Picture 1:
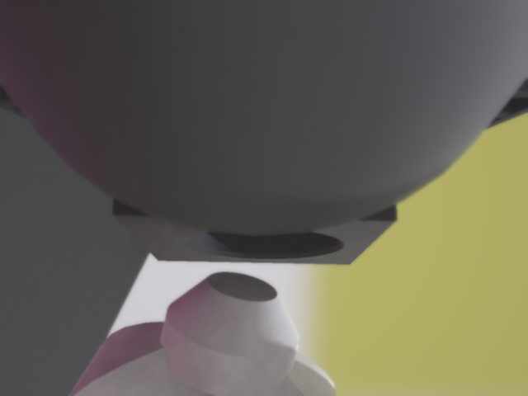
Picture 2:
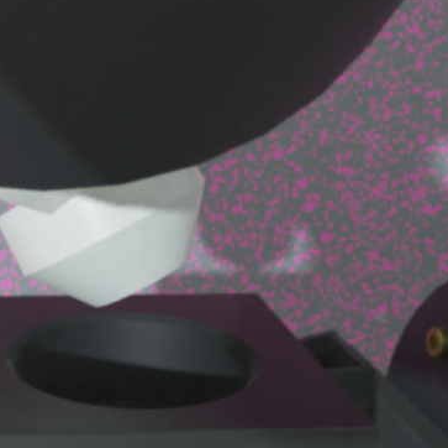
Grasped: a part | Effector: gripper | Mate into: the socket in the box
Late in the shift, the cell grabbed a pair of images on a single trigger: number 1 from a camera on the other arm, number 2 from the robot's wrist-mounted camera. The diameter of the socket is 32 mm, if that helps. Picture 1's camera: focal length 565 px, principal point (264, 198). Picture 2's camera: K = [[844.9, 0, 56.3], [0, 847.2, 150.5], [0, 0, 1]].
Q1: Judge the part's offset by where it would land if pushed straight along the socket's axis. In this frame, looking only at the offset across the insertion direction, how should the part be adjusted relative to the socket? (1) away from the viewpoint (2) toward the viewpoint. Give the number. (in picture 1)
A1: 1
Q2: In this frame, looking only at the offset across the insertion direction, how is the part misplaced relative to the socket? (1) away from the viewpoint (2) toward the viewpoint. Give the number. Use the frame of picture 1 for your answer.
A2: 2
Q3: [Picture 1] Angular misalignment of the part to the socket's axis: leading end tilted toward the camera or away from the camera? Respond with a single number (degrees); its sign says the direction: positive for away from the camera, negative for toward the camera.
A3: -28
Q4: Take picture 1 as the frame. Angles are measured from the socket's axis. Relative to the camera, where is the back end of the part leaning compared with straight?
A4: Away from the camera
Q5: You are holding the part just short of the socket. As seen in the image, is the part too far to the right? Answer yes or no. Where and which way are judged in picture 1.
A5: No
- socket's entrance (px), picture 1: (263, 245)
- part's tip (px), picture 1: (242, 285)
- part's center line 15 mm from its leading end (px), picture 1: (226, 351)
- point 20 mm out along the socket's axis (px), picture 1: (262, 343)
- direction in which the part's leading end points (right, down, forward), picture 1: [0.23, -0.95, -0.20]
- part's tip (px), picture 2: (141, 281)
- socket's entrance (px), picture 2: (131, 353)
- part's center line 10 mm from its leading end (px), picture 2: (108, 216)
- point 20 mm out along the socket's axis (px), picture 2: (133, 207)
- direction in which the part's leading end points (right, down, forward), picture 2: [0.46, 0.88, -0.07]
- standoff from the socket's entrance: 8.8 mm
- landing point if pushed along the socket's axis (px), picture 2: (140, 342)
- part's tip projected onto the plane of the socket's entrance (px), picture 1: (243, 243)
